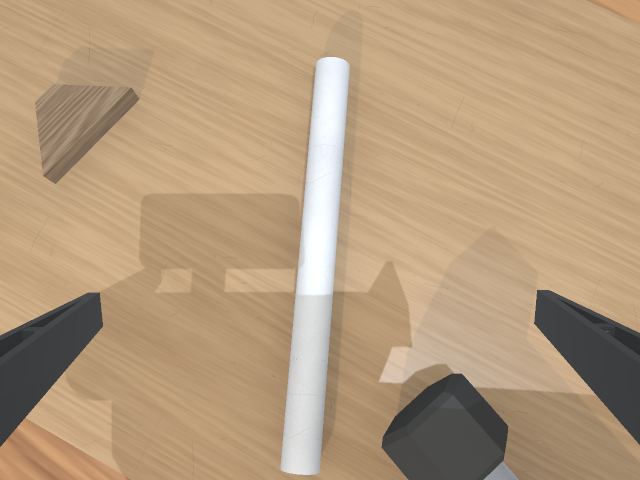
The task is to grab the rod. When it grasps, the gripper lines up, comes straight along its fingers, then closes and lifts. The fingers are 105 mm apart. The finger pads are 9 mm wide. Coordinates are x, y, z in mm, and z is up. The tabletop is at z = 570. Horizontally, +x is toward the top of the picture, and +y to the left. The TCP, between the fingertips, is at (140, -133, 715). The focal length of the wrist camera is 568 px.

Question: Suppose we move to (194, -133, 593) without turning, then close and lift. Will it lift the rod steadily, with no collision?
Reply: No.

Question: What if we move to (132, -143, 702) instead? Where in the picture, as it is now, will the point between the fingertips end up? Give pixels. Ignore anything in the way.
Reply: (355, 343)

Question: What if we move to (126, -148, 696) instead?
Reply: (372, 367)
